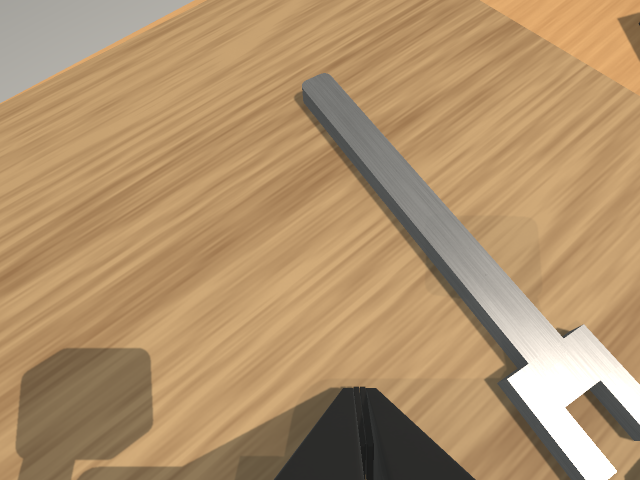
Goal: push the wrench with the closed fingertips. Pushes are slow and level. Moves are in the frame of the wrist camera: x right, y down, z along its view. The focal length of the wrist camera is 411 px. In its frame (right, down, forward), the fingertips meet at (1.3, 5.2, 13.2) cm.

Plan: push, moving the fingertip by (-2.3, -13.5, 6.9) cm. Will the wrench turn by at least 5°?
No.

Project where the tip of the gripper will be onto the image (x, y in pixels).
(298, 69)
